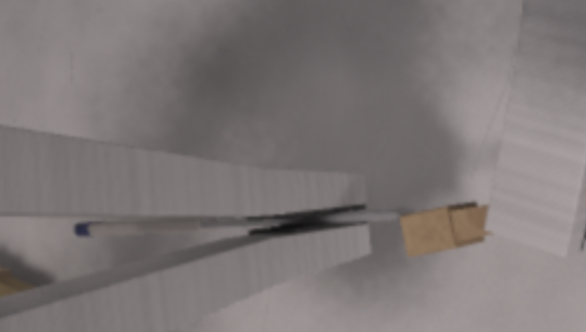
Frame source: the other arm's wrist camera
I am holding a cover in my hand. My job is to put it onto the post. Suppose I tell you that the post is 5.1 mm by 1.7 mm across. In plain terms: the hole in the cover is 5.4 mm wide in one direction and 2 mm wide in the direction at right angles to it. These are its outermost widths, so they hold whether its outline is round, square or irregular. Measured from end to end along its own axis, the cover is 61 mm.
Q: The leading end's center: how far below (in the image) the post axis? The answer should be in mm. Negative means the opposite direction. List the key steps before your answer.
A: Leading end at (418, 233), post at (407, 214)
Gap along the axis ≈ 2.0 mm
Pushed straight on, it lands at (408, 234)
Its miss has a component of 20.1 px down in the image
Scale that way ≈ 6.02 px/mm
Offset = 20.1 / 6.02 = 3.3 mm
Answer: 3.3
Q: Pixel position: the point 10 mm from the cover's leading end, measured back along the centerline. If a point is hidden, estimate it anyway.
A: (471, 223)
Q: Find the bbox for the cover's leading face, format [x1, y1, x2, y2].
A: [398, 211, 438, 257]
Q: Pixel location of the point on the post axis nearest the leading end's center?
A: (417, 213)
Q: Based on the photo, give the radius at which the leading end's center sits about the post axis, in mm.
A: 3.3
